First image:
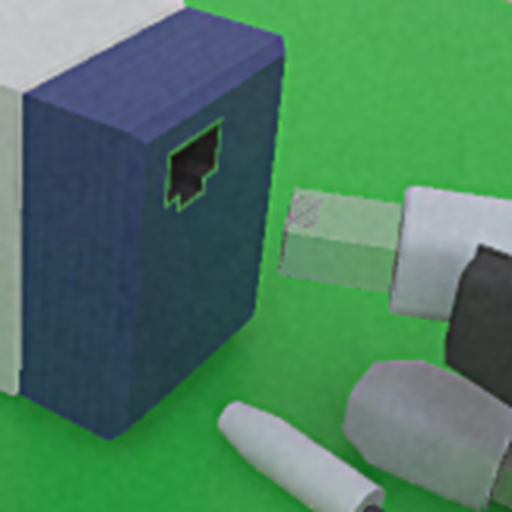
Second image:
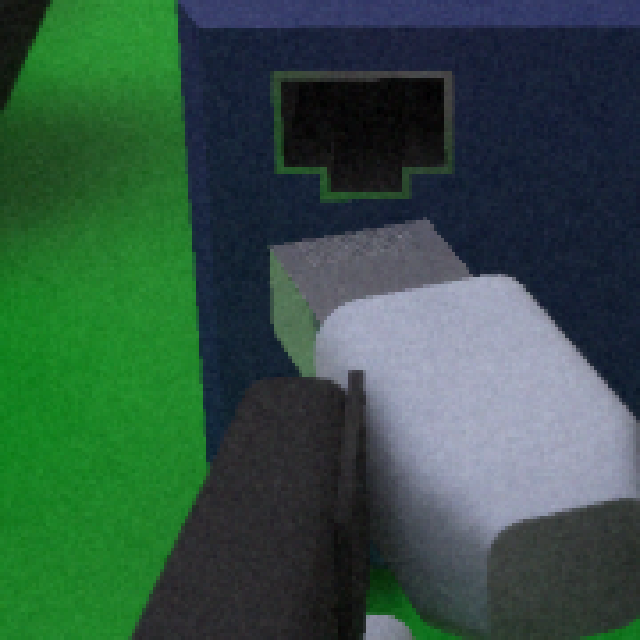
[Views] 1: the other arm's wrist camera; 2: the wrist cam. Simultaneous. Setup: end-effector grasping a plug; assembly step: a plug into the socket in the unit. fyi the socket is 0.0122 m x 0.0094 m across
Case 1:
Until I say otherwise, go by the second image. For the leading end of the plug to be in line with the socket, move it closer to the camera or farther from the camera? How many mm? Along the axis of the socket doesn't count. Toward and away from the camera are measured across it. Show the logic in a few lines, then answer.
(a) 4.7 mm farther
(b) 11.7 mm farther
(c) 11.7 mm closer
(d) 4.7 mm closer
The second image: leading end at (349, 273), socket at (363, 123)
The first image: leading end at (285, 230), socket at (193, 162)
Let g be the gap along the axis, d the offset away from the second image's camera, and s the offset to the right in the second image
s ≈ 0.3 mm
In the second image it looks 10.6 mm out along the axis: 0.42 g + 0.91 d = 10.6
In the first image it looks 14.6 mm out along the axis: 0.9 g + 0.18 d + 0.4 s = 14.6
Solving: g = 15.2 mm, d = 4.7 mm
Answer: d
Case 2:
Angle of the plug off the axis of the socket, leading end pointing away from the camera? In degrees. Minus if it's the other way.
3
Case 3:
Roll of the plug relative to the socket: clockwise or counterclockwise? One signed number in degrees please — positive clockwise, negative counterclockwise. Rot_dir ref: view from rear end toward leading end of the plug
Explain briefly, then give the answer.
Across its leading end, its midline runs from (270, 287) to (426, 259)
Matched to the socket, that would run from (270, 287) to (426, 258)
So it's rolled about 0°
Answer: 0
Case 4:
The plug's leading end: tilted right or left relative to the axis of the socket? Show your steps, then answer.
Leading end at (349, 273)
30 mm back along its center line: (506, 488)
If it were straight, that would be at (321, 510)
The difference has a component of 182.3 px right
At about 16.62 px/mm, that's 182.3 / 16.62 = 11.0 mm
Its rear end leans asin(11.0 / 30) = 22° that way, so its leading end points left
Answer: left
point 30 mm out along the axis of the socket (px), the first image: (393, 237)
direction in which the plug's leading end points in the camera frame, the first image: [-0.95, -0.15, 0.29]
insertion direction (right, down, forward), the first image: [-0.76, -0.31, 0.57]
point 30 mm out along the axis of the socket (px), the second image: (339, 318)
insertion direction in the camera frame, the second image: [0.00, -0.45, 0.89]
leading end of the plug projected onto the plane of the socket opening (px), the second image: (360, 178)
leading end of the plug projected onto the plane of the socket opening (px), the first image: (189, 192)
